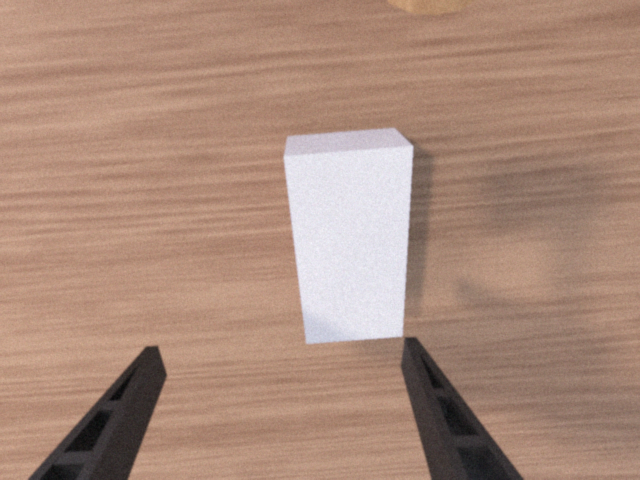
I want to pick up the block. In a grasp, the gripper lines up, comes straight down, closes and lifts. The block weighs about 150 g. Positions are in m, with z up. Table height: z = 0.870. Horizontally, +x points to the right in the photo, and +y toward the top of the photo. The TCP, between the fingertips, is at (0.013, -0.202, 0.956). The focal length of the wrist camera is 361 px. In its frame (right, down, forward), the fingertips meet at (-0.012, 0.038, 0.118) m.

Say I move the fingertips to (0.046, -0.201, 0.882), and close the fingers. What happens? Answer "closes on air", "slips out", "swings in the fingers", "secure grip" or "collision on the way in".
secure grip
